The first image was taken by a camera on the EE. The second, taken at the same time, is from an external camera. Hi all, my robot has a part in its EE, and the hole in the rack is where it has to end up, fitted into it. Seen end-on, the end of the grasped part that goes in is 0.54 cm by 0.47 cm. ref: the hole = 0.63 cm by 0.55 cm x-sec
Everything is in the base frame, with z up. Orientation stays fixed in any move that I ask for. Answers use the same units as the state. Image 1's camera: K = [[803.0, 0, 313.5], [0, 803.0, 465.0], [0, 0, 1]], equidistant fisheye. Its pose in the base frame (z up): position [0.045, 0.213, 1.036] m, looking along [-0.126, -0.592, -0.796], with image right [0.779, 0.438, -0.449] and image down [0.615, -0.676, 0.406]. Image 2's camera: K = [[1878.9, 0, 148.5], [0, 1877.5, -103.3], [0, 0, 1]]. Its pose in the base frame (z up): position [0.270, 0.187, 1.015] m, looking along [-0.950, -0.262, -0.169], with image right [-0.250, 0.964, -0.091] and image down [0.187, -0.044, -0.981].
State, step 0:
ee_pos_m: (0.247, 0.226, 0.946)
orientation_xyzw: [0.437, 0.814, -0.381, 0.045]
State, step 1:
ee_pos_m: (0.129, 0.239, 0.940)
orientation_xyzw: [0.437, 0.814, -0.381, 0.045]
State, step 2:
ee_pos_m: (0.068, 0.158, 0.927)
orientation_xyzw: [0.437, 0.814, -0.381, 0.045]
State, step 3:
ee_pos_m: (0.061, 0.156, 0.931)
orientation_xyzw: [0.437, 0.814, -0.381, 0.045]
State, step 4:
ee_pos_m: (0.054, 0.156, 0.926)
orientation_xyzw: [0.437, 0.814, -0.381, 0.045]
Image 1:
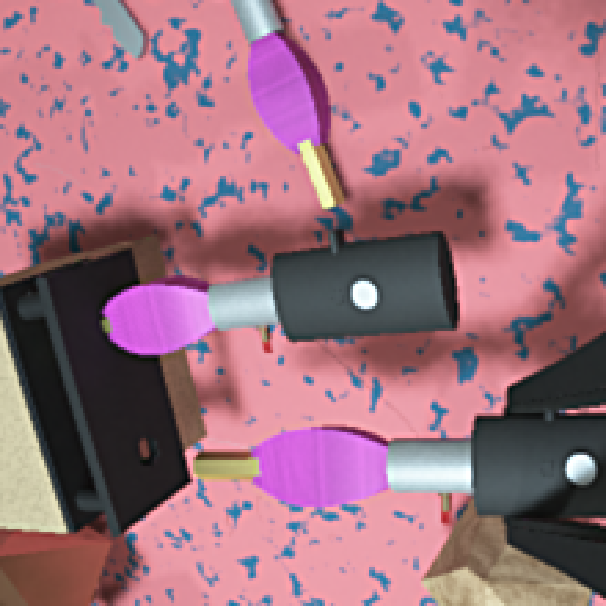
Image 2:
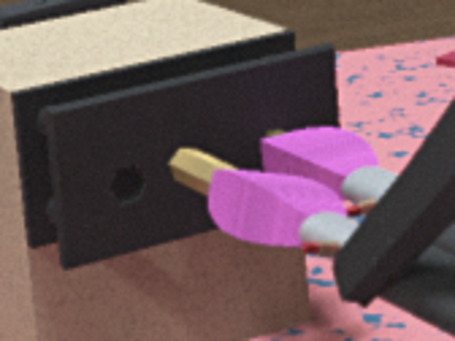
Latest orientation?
[0.437, 0.814, -0.381, 0.045]

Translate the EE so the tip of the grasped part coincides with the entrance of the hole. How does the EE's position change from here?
(-0.014, -0.013, -0.008)
